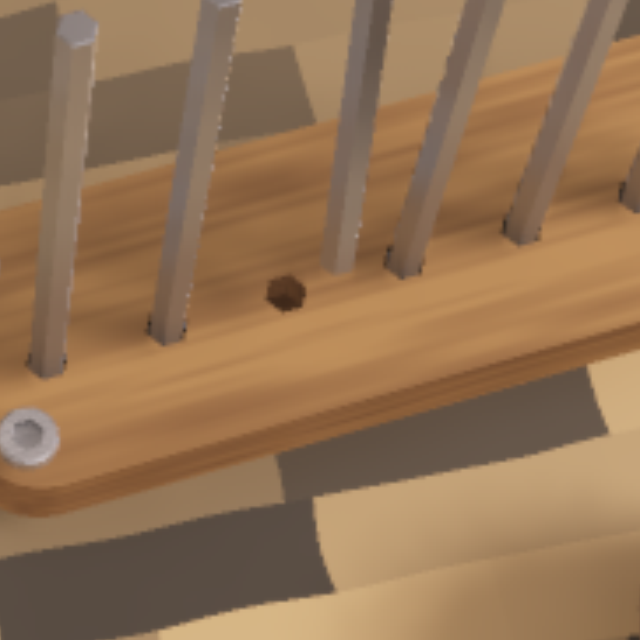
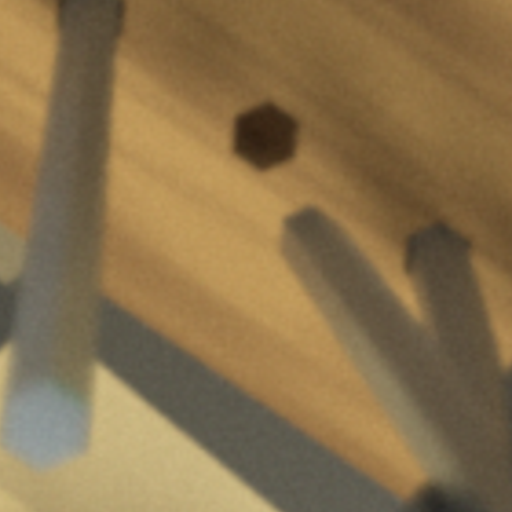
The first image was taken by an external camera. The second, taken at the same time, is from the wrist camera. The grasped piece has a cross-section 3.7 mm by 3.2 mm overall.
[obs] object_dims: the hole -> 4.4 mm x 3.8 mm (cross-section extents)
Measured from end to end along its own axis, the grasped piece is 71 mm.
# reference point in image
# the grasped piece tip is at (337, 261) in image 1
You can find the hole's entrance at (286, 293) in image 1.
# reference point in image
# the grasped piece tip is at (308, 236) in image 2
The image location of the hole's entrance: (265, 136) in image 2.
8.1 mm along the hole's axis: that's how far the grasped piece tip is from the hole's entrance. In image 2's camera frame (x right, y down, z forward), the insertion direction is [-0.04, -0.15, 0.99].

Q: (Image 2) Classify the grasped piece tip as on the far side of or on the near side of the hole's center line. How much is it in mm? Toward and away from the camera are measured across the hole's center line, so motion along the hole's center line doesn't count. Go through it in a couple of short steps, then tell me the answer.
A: Image 2: tip at (308, 236), hole at (265, 136)
Image 1: tip at (337, 261), hole at (286, 293)
Let g be the gap along the axis, d the offset away from image 2's camera, and s the offset to the right in image 2
s ≈ 1.7 mm
In image 2 it looks 5.8 mm out along the axis: 0.27 g + 0.96 d - 0.02 s = 5.8
In image 1 it looks 4.2 mm out along the axis: 0.44 g - 0.23 d + 0.87 s = 4.2
Solving: g = 8.2 mm, d = 3.8 mm
Answer: 3.8 mm to the far side

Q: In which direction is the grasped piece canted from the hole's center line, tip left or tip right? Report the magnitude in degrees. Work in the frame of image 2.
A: 6 degrees left

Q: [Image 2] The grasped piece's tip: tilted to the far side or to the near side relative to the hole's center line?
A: Far side

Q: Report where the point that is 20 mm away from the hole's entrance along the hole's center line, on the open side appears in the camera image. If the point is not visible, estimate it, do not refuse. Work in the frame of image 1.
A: (307, 203)

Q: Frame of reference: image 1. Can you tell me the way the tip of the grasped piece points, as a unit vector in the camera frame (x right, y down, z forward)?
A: [0.04, 0.53, 0.85]

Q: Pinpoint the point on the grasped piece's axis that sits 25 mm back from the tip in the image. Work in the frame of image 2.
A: (381, 336)

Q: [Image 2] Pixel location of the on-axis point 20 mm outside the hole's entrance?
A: (277, 239)

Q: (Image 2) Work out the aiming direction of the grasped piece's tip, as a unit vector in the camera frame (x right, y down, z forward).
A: [-0.14, -0.04, 0.99]

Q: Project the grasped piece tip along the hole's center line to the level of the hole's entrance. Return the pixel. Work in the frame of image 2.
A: (302, 194)

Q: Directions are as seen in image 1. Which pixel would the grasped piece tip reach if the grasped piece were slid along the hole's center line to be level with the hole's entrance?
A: (327, 297)
